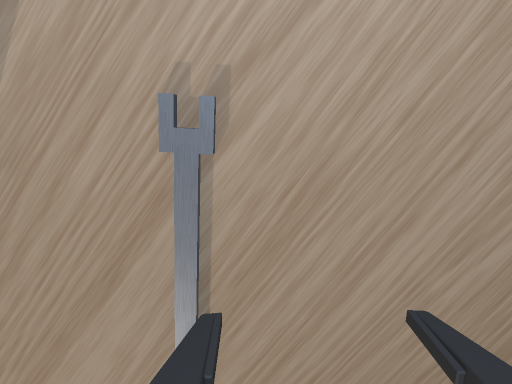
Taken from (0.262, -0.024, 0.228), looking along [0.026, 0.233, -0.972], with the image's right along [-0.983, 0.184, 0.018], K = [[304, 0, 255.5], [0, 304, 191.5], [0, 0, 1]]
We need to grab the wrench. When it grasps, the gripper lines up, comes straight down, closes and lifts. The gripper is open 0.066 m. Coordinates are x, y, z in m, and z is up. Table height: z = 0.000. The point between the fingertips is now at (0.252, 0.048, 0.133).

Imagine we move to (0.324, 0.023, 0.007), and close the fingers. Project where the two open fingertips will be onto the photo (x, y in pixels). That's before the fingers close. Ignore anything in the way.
(135, 198) and (224, 197)

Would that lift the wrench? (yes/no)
yes
